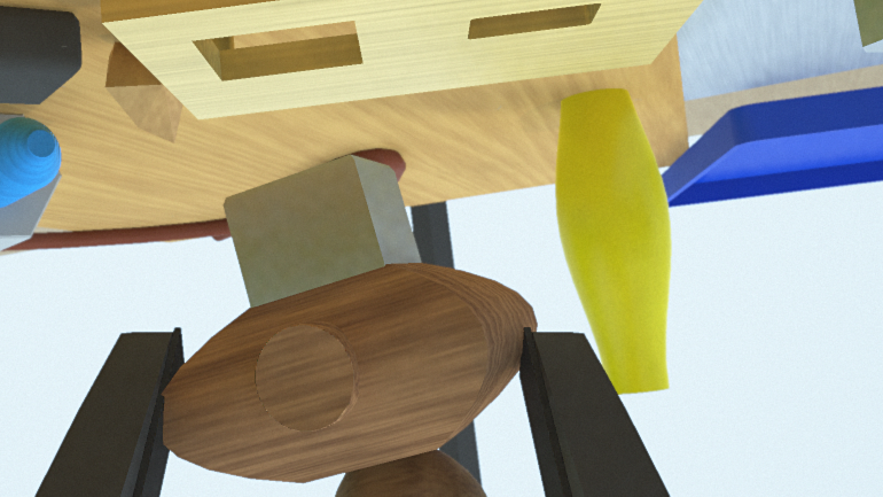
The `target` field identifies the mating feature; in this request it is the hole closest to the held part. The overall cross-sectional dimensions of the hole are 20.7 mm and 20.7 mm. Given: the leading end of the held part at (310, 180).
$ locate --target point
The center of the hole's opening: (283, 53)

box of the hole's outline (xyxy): [191, 20, 363, 81]
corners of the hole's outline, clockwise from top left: (191, 41), (354, 20), (363, 63), (222, 81)
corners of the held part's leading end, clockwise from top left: (225, 197), (350, 154), (388, 165), (276, 203)
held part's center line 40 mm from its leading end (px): (394, 476)
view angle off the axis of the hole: 74°
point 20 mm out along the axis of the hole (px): (298, 198)
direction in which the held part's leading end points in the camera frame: [-0.28, -0.95, 0.15]
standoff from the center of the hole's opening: 17.6 mm
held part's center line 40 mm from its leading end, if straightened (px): (343, 487)
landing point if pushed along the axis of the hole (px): (297, 54)
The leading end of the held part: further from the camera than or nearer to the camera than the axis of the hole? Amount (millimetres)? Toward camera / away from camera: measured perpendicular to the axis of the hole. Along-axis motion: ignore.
further, 1.5 mm
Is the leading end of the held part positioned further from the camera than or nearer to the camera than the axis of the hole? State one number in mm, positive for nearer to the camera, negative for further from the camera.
-1.5
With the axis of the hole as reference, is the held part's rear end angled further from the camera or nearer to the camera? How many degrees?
0°
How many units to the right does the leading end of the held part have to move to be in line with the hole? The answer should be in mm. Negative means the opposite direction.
-1.9
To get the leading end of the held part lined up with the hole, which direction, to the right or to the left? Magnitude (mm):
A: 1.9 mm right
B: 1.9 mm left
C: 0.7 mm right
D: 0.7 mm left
B
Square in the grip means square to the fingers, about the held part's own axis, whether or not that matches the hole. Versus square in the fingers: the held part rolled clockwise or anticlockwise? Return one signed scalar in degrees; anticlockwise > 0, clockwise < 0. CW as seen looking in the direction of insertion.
19
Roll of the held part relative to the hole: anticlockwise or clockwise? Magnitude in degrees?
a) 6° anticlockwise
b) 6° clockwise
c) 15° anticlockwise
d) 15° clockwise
c
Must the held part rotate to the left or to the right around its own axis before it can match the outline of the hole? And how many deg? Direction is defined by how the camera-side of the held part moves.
right, 15°
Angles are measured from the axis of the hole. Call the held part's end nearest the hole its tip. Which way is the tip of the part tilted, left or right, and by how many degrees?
Left, 10 degrees
